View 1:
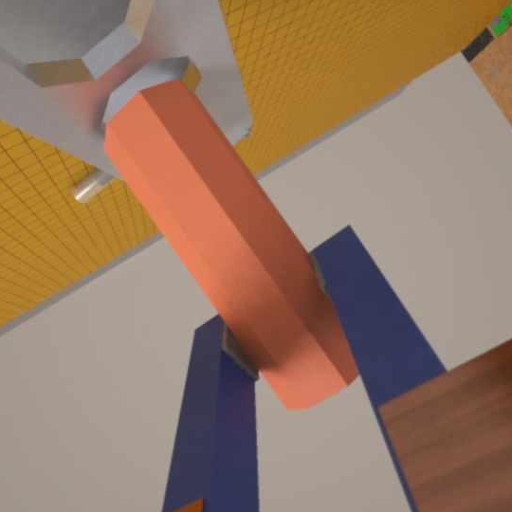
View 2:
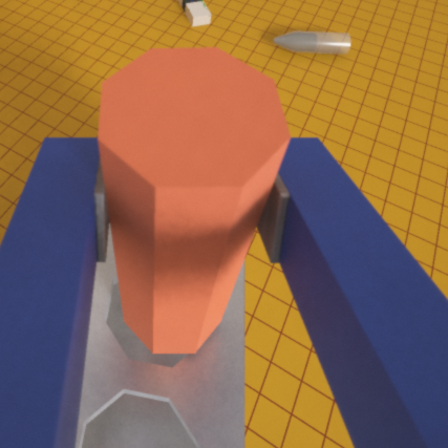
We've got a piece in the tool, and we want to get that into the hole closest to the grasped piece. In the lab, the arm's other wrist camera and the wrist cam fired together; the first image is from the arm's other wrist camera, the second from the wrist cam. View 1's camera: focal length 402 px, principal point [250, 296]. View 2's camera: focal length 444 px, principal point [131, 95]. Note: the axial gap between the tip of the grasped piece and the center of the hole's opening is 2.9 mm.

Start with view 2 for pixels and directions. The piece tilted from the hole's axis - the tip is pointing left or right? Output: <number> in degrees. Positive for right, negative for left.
1
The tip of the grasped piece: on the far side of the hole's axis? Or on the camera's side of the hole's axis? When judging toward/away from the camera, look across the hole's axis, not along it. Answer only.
Far side
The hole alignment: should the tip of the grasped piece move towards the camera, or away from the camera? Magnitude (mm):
Towards, 1.8 mm
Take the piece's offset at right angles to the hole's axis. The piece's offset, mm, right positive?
4.1 mm
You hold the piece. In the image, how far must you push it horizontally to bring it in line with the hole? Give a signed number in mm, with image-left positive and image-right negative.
+4.1 mm
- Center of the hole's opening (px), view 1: [152, 102]
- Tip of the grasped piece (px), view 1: [149, 121]
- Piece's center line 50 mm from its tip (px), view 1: [246, 258]
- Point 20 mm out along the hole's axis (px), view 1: [191, 159]
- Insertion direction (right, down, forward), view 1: [-0.57, -0.82, -0.01]
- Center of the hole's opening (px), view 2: [157, 307]
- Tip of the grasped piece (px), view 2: [171, 300]
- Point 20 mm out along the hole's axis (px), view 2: [159, 284]
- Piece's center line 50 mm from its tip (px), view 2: [178, 228]
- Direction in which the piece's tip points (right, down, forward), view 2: [0.03, 0.68, 0.73]
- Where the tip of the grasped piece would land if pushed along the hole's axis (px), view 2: [170, 303]
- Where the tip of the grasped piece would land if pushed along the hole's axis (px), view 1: [144, 113]
